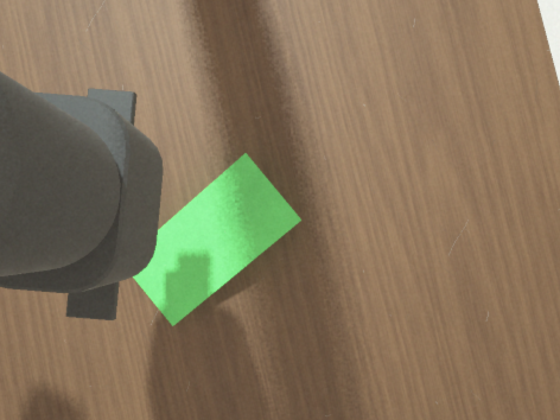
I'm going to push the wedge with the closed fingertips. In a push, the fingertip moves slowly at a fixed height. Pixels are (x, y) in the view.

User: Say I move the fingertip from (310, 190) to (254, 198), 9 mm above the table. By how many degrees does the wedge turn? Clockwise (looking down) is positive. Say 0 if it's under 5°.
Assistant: -7

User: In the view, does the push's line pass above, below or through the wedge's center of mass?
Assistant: Above it

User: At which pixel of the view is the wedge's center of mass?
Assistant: (226, 227)

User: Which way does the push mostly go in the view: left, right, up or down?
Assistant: left
